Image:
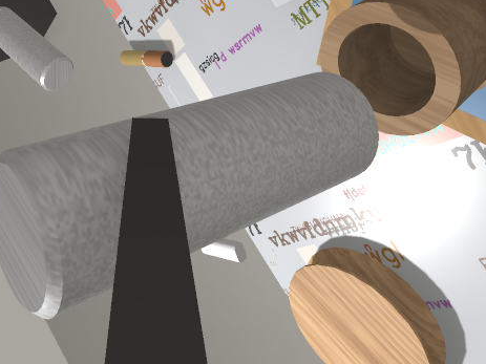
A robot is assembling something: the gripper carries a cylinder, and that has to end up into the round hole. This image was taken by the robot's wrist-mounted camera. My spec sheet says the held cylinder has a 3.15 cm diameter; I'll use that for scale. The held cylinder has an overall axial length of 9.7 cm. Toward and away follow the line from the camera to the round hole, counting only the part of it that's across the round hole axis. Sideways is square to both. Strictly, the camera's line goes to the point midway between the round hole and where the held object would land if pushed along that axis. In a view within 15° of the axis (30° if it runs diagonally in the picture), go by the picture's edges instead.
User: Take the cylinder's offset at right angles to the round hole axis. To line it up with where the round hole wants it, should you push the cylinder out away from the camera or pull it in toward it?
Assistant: Pull in
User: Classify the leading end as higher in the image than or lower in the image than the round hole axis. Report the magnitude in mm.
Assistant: 3 mm lower
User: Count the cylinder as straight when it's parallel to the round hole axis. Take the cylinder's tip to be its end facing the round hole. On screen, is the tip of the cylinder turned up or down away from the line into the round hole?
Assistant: down
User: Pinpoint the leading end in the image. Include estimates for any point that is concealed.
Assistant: (332, 123)
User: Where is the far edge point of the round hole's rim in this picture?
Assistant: (351, 94)
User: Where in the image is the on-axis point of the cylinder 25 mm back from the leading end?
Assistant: (275, 144)
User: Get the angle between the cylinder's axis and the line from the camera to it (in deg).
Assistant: 38
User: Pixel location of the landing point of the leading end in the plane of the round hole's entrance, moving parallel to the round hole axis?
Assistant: (382, 85)
